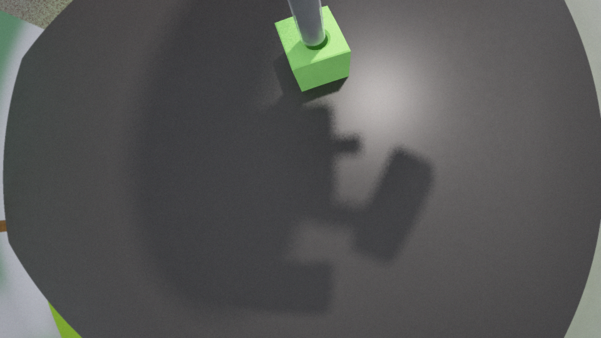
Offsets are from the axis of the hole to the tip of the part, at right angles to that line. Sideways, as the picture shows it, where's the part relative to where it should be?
Too far left

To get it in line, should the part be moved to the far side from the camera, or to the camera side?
To the far side from the camera, 2 mm.

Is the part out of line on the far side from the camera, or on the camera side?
On the camera side, 2 mm.

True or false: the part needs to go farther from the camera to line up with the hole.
True
